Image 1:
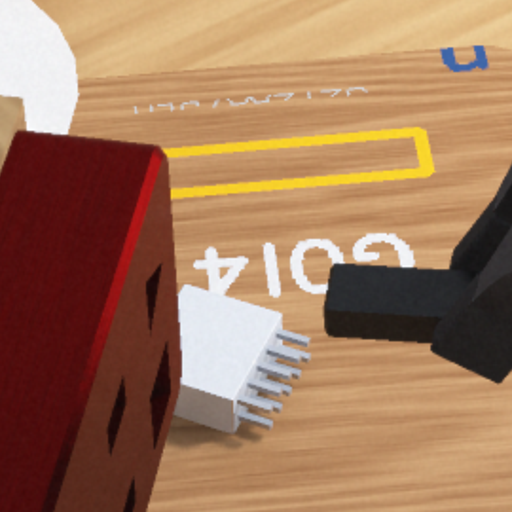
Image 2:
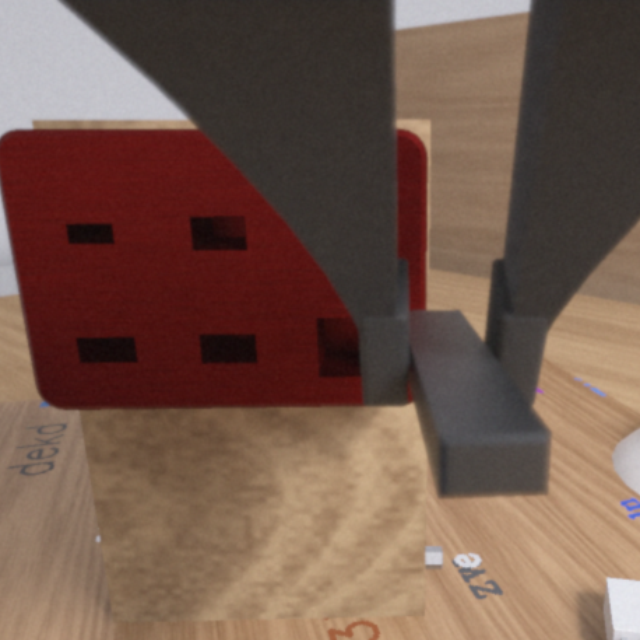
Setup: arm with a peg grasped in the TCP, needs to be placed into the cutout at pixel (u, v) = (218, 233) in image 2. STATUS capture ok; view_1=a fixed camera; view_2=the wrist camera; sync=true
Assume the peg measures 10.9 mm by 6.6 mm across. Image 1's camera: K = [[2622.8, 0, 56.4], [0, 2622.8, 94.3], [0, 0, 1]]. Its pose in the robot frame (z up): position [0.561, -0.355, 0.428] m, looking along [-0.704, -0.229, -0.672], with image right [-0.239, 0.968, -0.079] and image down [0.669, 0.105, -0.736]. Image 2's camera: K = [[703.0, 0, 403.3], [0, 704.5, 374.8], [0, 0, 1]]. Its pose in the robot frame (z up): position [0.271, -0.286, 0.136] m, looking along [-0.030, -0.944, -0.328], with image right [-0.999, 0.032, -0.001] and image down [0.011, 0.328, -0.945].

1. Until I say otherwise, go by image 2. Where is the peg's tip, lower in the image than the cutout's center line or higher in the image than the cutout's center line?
Lower
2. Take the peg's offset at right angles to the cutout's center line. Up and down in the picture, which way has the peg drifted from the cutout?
Down
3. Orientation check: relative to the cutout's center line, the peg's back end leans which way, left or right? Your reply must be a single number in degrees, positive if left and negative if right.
-2
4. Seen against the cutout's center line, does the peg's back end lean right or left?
Right
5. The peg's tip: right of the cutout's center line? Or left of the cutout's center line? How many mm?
42.2 mm right
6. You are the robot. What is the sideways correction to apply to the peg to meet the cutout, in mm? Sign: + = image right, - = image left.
-42.2 mm
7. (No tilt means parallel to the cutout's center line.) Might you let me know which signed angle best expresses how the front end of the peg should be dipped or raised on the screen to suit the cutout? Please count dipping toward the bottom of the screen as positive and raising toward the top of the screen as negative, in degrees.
-3°
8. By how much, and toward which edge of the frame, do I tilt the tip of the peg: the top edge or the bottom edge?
3° toward the top edge
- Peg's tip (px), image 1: [327, 299]
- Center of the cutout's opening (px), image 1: [116, 415]
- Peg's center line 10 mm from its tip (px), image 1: [387, 303]
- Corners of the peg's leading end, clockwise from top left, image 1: [330, 268], [332, 289], [324, 330], [323, 309]
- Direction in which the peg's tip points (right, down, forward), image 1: [-0.97, -0.05, 0.23]
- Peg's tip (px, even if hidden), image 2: [429, 327]
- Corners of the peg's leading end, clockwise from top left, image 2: [402, 313], [455, 312], [454, 340], [403, 341]
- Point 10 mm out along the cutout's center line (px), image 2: [207, 240]
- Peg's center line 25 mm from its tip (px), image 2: [446, 364]
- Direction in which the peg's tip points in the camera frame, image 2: [-0.07, -0.28, 0.96]
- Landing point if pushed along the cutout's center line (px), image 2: [421, 295]
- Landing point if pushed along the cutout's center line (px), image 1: [176, 280]
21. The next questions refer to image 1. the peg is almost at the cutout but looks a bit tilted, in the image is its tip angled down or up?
its tip is angled down.
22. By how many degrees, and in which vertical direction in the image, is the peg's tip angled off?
3° down
